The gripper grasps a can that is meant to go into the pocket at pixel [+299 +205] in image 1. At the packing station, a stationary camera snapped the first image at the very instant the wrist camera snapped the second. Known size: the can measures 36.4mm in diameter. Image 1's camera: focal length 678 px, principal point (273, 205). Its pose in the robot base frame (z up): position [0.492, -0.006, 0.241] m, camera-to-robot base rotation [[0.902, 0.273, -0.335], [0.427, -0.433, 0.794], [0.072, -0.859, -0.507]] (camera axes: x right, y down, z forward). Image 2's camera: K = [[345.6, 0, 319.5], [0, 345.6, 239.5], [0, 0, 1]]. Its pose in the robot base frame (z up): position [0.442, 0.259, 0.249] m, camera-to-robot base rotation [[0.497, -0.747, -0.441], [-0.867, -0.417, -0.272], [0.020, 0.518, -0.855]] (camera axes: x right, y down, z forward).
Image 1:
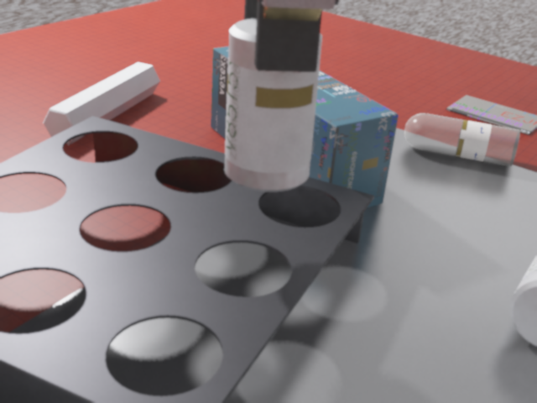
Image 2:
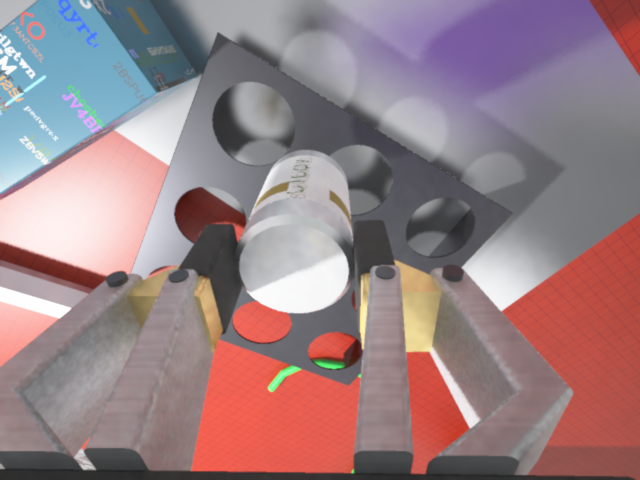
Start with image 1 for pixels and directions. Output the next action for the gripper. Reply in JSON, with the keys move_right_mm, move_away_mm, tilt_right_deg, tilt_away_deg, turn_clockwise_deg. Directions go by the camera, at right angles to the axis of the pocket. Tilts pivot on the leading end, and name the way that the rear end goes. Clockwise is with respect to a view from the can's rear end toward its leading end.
{"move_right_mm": 16.4, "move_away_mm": 29.1, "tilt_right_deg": 1, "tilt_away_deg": -3, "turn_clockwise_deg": 0}

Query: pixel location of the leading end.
(266, 175)

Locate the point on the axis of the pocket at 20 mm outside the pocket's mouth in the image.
(303, 169)

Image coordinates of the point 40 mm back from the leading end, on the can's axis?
(272, 85)

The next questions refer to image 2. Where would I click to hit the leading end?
(307, 188)

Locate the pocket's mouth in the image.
(254, 126)

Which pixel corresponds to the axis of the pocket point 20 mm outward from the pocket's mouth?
(247, 137)

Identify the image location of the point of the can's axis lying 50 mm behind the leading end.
(297, 247)

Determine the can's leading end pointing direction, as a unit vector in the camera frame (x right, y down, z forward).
[0.03, -0.52, 0.85]

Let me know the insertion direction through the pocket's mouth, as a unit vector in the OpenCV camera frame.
[-0.02, -0.52, 0.86]

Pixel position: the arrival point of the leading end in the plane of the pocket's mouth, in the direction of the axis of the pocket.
(308, 165)

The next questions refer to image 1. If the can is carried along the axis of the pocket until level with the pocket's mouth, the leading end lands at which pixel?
(262, 234)

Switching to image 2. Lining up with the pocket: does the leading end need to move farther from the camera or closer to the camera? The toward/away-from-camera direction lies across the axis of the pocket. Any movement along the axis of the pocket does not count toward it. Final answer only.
closer

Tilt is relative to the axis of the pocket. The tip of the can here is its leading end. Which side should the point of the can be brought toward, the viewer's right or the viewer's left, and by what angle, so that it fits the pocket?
The viewer's left, 3°

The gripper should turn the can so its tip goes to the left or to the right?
So the tip goes to the left.
